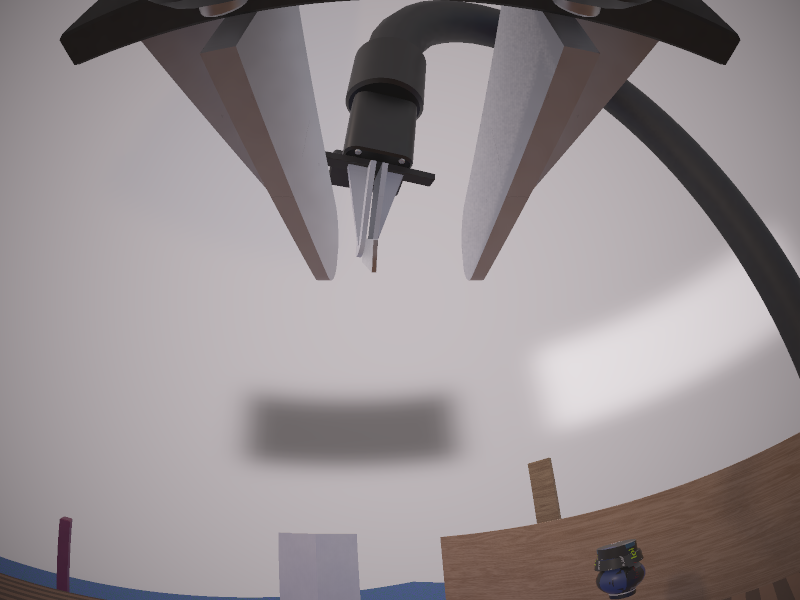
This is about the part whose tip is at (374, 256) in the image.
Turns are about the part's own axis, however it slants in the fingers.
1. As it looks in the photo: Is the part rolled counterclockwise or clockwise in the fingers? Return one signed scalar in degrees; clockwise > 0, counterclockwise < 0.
-7.3
